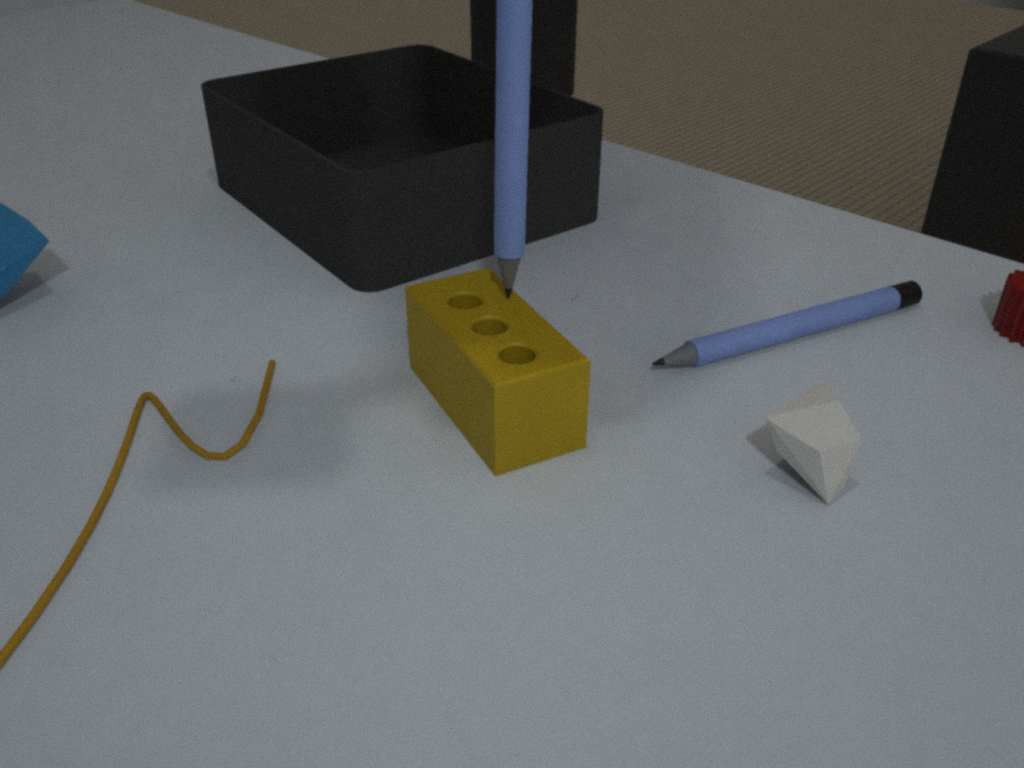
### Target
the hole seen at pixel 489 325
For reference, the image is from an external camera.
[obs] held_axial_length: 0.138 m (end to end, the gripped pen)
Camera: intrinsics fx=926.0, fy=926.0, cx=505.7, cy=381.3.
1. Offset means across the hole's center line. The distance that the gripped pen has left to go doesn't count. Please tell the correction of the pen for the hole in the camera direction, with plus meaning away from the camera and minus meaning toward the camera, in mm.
-16.7 mm
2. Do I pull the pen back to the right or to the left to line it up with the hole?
left
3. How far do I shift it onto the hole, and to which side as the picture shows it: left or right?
6.7 mm to the left
